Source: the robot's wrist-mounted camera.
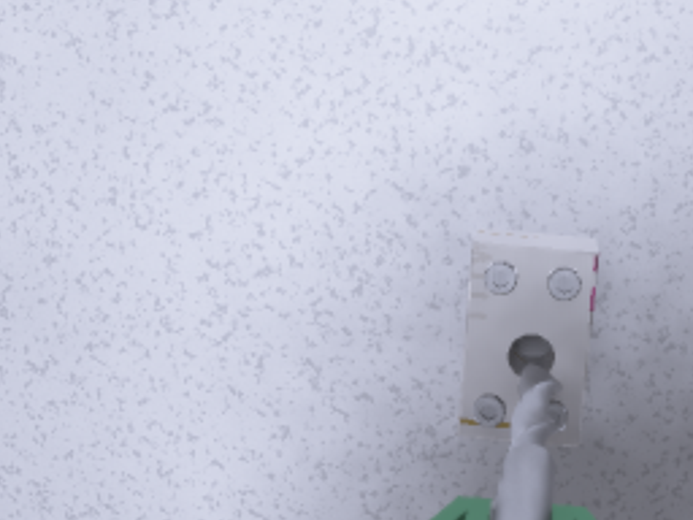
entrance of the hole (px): [531, 357]
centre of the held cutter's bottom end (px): [542, 379]
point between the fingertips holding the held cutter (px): [520, 519]
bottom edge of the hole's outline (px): [531, 379]
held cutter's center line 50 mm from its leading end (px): [523, 509]
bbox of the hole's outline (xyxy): [507, 334, 554, 379]
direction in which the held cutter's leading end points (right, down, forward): [0.06, -0.11, 0.99]
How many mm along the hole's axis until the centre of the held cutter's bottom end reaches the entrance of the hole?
Unclear from nearly end-on: about 0 to 10 mm. A look from the side would settle it.
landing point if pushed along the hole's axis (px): [542, 374]
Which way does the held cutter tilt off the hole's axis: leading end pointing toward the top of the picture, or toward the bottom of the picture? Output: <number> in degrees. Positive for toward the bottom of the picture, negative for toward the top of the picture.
-4
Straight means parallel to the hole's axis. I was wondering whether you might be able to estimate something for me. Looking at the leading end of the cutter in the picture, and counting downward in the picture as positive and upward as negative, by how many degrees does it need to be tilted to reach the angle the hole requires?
+4°
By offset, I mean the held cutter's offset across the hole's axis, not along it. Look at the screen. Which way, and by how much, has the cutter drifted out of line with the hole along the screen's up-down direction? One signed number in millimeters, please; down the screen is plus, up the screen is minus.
+3 mm
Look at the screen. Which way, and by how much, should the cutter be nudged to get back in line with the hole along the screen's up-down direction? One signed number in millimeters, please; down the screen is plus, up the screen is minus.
-3 mm
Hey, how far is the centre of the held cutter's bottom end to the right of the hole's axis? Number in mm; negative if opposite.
2
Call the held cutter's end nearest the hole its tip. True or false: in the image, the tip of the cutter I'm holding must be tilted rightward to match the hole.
False
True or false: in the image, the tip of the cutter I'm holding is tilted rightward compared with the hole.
True
